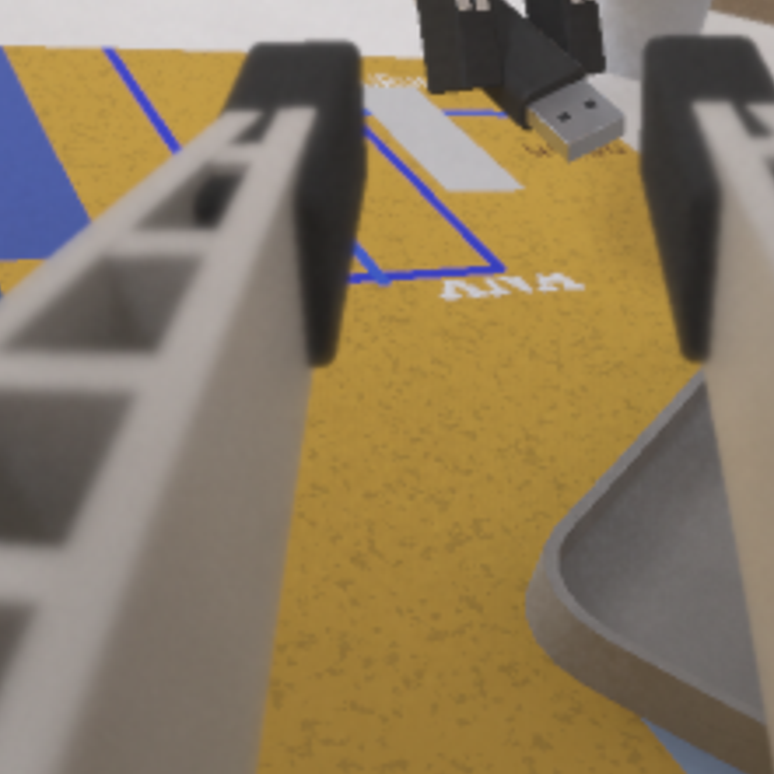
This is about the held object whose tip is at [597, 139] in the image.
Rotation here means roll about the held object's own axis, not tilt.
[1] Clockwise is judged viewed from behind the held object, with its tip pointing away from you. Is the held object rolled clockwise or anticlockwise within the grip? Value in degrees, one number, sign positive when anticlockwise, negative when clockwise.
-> -20
